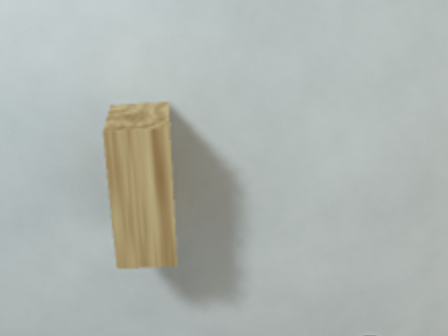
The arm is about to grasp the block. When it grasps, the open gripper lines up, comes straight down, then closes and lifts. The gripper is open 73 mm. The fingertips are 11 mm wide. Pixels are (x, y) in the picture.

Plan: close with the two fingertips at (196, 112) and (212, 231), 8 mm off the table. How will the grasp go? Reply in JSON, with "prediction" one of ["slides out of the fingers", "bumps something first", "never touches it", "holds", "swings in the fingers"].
{"prediction": "never touches it"}
